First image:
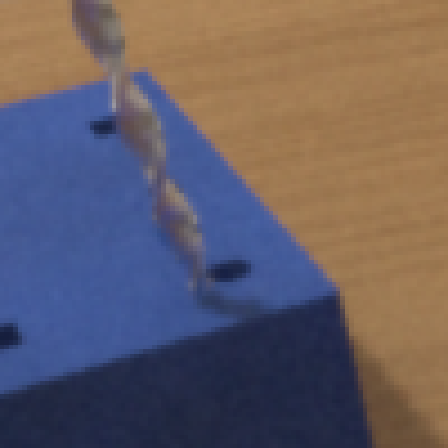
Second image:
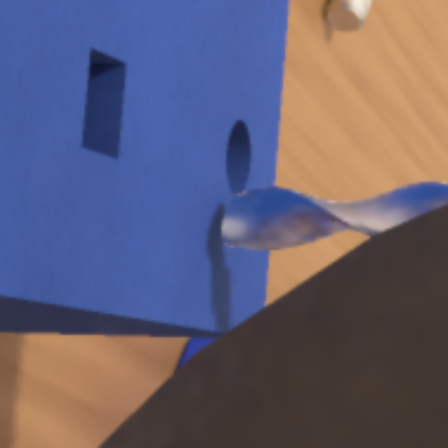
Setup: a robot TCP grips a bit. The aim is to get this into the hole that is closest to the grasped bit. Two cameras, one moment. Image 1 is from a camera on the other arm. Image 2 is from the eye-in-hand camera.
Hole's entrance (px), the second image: x=238, y=157

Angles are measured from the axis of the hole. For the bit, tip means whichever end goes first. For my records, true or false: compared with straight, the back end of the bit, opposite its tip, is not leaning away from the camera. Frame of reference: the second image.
True

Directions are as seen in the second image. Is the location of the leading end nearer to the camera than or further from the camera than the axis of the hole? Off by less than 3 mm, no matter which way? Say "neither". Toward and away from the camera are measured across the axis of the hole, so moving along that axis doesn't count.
Nearer

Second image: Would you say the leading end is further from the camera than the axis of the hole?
No
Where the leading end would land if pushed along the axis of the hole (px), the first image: x=203, y=298
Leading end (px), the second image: x=231, y=219

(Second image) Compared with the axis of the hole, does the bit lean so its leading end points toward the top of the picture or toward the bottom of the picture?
Down
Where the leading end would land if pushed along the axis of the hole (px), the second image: x=214, y=219
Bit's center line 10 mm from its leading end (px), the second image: x=367, y=215
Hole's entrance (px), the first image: x=227, y=271
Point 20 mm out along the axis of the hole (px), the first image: x=184, y=103
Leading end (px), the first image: x=201, y=289
